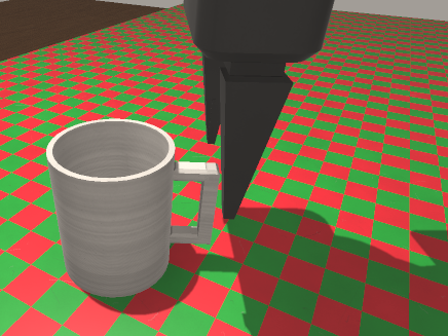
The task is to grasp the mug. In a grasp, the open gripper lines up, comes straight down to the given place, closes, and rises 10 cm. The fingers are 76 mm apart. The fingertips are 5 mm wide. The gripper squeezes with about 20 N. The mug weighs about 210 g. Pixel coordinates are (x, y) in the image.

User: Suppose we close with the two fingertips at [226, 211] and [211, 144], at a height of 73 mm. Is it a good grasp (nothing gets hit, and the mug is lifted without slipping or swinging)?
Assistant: Yes
